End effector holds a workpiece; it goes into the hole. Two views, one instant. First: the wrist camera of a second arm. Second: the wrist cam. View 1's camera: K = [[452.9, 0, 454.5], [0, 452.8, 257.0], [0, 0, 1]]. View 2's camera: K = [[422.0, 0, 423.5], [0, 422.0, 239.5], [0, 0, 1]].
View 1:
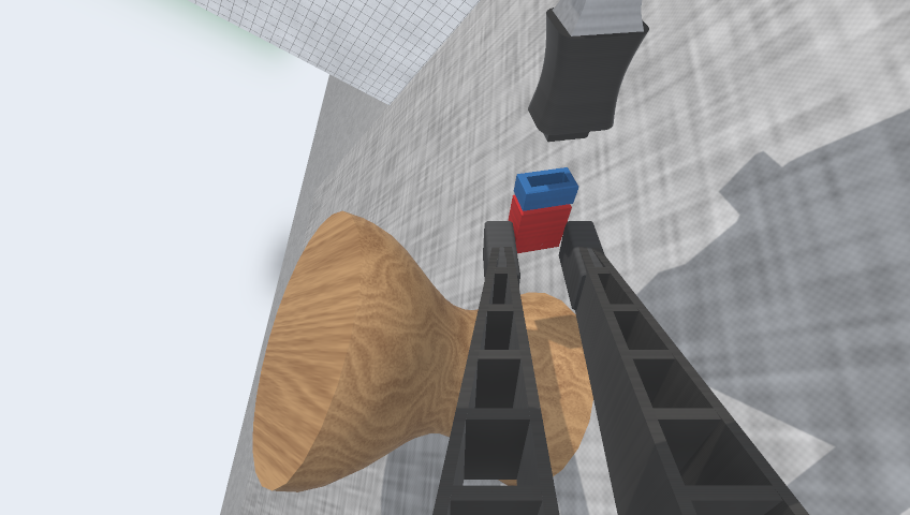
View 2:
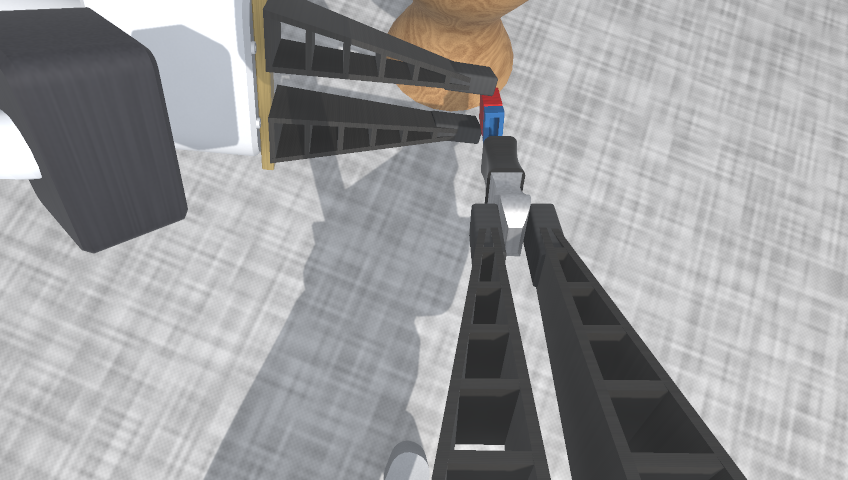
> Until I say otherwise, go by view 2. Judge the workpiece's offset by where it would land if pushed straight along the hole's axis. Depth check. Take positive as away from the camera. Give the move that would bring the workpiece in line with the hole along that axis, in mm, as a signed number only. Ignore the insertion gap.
-1.5
